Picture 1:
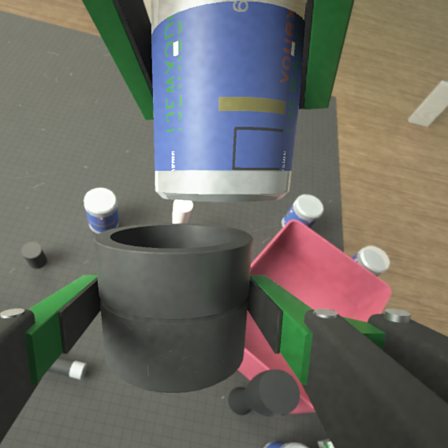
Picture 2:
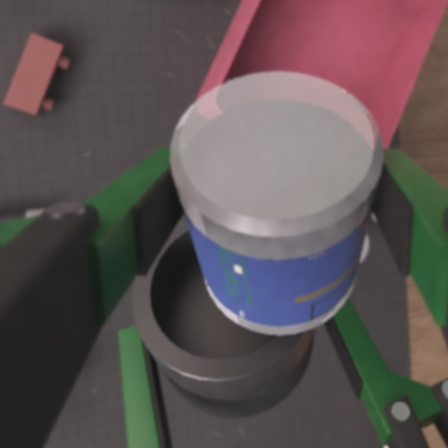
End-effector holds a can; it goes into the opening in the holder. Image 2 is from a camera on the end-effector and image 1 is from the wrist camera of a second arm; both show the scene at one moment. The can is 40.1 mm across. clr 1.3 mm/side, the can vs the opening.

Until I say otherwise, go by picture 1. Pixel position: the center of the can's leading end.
[220, 197]
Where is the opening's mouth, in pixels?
[173, 234]
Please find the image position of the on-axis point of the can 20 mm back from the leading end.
[223, 125]
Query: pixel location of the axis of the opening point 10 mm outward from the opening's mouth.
[173, 204]
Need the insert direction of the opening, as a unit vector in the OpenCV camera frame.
[0.00, 0.94, 0.33]
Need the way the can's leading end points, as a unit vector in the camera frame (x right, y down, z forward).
[0.00, 0.94, 0.33]
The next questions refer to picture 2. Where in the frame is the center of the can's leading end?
[280, 261]
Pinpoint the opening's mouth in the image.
[226, 282]
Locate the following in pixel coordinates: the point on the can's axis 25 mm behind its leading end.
[279, 210]
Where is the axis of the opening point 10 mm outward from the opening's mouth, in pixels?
[222, 266]
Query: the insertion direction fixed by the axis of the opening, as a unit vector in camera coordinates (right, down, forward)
[-0.01, 0.63, 0.78]
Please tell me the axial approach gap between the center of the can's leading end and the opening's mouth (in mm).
12.7
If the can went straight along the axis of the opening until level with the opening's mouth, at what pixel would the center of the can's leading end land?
[281, 282]
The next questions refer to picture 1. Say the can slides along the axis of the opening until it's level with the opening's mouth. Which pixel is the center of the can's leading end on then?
[218, 237]
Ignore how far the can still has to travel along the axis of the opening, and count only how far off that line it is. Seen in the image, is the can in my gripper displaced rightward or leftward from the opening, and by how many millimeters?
Rightward, 14.9 mm
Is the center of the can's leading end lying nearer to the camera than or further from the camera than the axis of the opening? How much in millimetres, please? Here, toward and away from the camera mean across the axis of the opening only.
4.9 mm nearer
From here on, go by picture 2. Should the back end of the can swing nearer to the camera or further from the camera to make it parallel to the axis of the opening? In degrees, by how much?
0°
